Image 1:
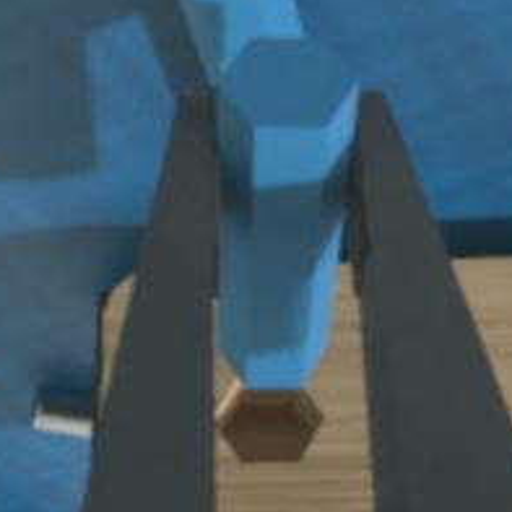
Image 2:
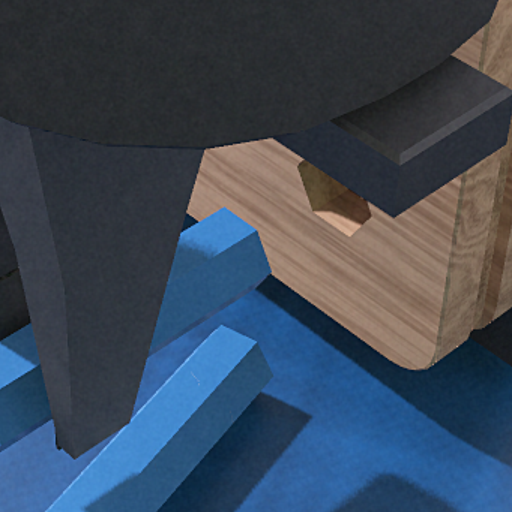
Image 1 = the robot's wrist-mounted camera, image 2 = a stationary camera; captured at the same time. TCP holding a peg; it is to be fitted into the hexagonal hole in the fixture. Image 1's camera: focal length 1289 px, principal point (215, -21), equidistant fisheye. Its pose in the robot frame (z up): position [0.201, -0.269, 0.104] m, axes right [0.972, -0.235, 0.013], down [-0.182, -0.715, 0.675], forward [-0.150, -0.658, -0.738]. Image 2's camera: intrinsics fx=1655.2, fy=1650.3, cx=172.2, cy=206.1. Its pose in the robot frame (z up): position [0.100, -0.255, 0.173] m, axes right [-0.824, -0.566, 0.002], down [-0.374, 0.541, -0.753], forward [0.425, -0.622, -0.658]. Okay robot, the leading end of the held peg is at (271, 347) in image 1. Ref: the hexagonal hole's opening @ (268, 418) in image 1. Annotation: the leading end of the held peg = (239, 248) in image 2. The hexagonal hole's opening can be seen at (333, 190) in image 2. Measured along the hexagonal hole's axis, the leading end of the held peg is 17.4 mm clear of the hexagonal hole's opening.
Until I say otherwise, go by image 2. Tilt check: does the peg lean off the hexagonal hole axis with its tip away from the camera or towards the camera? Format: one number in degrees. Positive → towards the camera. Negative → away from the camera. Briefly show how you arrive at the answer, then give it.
If it were straight, the peg would be seen about 58° from end-on
It's seen about 58° from end-on
Its back end leans 58 - 58 = 0°
Answer: 0
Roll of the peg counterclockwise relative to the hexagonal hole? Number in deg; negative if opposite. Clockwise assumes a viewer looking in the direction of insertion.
0
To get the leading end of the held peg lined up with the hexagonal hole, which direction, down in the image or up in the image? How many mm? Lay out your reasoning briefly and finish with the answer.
Tip at (239, 248), hexagonal hole at (333, 190)
Gap along the axis ≈ 17.4 mm
Pushed straight in, it lands at (335, 188)
Its miss has a component of 1.4 px up in the image
Scale that way ≈ 7.6 px/mm
Offset = 1.4 / 7.6 = 0.2 mm
Answer: 0.2 mm down
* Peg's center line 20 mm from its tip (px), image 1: (278, 239)
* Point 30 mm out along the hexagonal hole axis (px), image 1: (277, 278)
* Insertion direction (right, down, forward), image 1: [0.00, 0.74, 0.68]
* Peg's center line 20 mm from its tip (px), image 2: (118, 323)
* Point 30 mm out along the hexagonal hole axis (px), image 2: (164, 297)
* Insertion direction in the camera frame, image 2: [0.74, -0.44, 0.51]
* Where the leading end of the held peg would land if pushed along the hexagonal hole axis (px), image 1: (267, 422)
